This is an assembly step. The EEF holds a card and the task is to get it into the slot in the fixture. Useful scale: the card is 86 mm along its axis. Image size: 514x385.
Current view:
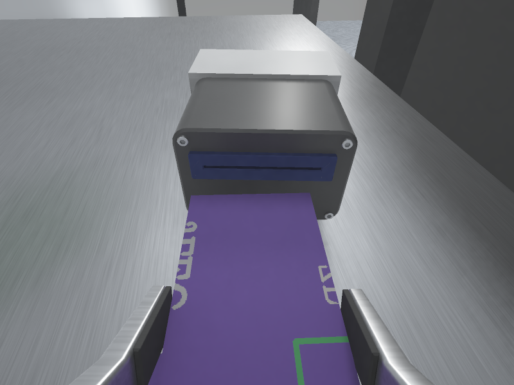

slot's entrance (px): (262, 168)
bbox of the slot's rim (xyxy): [205, 166, 319, 170]
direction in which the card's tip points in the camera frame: [-0.04, -0.67, 0.74]
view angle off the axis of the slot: 37°

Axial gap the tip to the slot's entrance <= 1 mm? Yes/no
no
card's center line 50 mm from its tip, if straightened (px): (246, 296)
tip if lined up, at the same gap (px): (262, 182)
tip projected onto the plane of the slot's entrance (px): (251, 180)

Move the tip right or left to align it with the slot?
right

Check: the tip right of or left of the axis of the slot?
left

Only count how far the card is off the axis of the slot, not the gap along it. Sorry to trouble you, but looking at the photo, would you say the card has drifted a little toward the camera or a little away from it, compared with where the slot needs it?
away

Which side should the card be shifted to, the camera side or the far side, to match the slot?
The camera side, 7 mm.

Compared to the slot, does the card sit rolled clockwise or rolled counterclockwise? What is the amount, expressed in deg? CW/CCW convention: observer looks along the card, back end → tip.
0°

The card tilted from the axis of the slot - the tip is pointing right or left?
left
